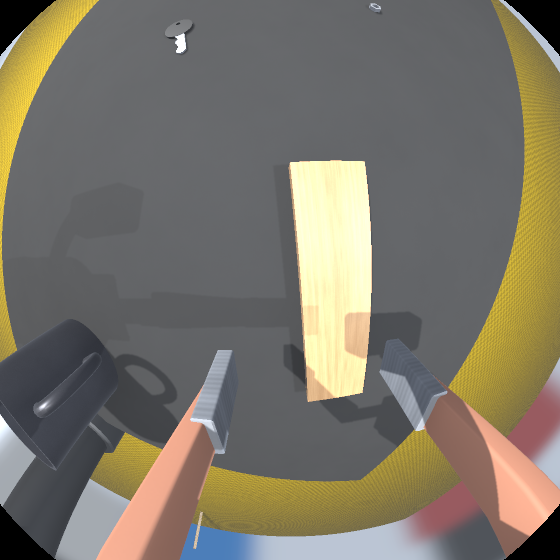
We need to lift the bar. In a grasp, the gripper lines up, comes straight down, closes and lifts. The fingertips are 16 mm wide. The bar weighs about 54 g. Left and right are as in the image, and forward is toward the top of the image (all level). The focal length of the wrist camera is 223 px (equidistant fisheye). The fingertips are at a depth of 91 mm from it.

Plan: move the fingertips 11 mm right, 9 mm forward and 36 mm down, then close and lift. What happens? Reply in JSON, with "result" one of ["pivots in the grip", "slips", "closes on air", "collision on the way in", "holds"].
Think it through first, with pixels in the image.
Open fingertips: [264, 316] and [375, 309]
Their height above the table: 20 mm
Way in: clear.
Between the pads: nothing. They close 7 mm short of it.
Answer: {"result": "closes on air"}

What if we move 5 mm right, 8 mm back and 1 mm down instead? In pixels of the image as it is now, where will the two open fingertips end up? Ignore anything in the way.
[248, 380] and [386, 368]

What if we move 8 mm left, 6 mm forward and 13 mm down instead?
[223, 340] and [360, 334]

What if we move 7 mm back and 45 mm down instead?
[248, 333] and [351, 328]
